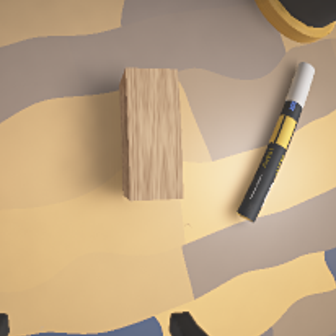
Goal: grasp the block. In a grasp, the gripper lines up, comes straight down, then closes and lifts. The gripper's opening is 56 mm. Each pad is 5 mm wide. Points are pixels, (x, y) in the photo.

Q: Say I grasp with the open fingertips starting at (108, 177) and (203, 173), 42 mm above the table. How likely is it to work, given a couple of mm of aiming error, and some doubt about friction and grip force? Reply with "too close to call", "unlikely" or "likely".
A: unlikely
